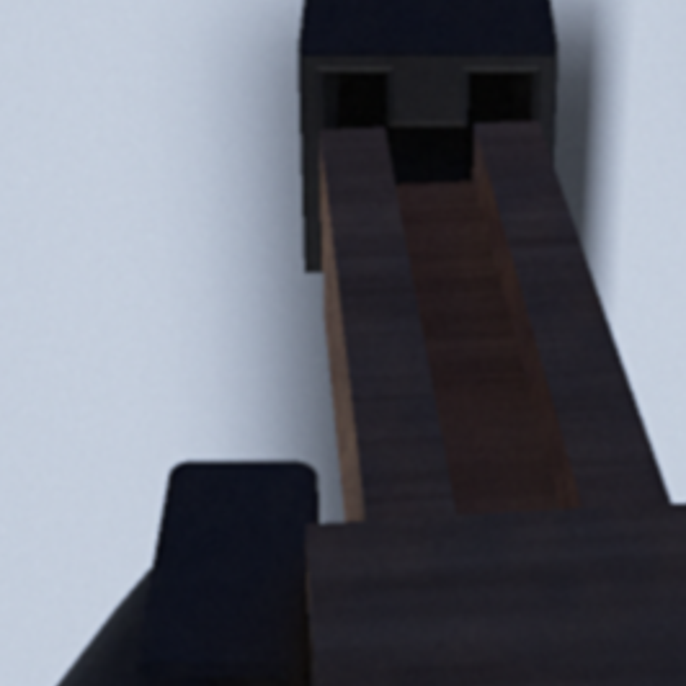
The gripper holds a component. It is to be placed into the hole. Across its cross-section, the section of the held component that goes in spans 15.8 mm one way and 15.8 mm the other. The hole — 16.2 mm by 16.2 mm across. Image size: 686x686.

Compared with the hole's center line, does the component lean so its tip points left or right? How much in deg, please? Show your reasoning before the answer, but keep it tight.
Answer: Tip at (429, 223)
30 mm back along its center line: (478, 457)
If it were straight, that would be at (433, 470)
The difference has a component of 46.0 px right
At about 16.6 px/mm, that's 46.0 / 16.6 = 2.8 mm
Its rear end leans asin(2.8 / 30) = 5° that way, so its tip points left
Answer: 5 deg left

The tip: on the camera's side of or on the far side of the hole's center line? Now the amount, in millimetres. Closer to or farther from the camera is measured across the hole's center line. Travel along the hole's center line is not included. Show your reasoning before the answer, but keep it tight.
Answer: Tip at (429, 223), hole at (427, 167)
Gap along the axis ≈ 10.2 mm
Pushed straight in, it lands at (428, 157)
Its miss has a component of 9.6 px towards the camera
Scale that way ≈ 11.27 px/mm
Offset = 9.6 / 11.27 = 0.9 mm
Answer: 0.9 mm to the camera's side

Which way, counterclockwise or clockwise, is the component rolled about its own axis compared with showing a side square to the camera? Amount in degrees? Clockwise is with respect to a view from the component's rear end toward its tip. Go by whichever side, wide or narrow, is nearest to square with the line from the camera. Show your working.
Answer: Across its tip, its midline runs from (321, 227) to (535, 218)
Square to the camera, that would run from (324, 245) to (534, 200)
So it's rolled about 11° clockwise
Answer: 11 deg clockwise

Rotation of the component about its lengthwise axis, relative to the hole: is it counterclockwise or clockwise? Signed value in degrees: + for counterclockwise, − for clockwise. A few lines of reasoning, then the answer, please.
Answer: Across its tip, its midline runs from (321, 227) to (535, 218)
Matched to the hole, that would run from (321, 227) to (535, 218)
So it's rolled about 0°
Answer: 0

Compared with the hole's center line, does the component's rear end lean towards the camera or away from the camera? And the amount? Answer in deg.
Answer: 2 deg towards

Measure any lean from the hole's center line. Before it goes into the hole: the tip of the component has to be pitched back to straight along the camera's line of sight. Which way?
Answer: Toward the lens

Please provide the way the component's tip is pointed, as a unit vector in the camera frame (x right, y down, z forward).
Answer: [-0.09, -0.46, 0.88]
